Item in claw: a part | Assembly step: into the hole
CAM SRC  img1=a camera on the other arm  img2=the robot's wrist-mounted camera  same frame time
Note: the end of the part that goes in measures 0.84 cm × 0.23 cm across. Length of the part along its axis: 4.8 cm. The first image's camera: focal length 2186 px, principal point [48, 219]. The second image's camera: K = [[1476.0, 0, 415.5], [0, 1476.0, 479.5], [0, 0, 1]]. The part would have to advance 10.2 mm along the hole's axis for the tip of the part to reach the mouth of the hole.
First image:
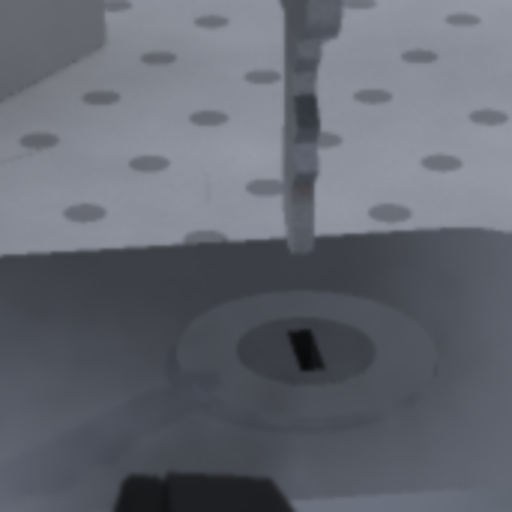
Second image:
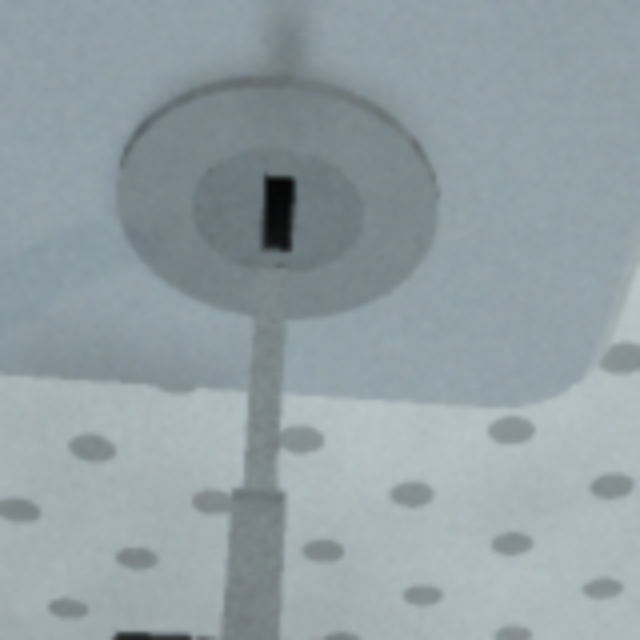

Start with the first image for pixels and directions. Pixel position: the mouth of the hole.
[306, 350]

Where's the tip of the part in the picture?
[300, 247]

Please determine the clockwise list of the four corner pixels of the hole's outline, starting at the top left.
[286, 331], [311, 329], [326, 370], [300, 371]

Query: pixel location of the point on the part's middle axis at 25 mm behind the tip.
[303, 18]

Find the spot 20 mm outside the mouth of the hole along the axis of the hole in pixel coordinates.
[308, 174]

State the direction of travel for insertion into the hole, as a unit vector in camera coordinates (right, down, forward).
[0.04, 0.90, 0.43]

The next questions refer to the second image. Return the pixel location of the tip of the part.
[273, 275]

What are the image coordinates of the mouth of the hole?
[278, 214]

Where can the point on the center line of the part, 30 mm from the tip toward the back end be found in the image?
[252, 612]

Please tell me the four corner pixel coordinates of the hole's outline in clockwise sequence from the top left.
[264, 174], [296, 177], [291, 251], [260, 249]

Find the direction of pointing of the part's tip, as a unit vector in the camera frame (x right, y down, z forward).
[-0.01, -0.82, 0.57]

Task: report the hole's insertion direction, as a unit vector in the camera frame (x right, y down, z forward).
[-0.01, -0.82, 0.57]

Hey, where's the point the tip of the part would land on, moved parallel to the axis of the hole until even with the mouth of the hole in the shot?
[278, 182]

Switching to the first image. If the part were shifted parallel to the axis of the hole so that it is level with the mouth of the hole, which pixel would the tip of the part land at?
[298, 334]

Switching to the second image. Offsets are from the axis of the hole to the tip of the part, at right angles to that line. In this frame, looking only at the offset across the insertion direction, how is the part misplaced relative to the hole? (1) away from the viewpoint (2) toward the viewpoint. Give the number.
2

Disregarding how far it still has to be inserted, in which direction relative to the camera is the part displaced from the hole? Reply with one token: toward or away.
toward
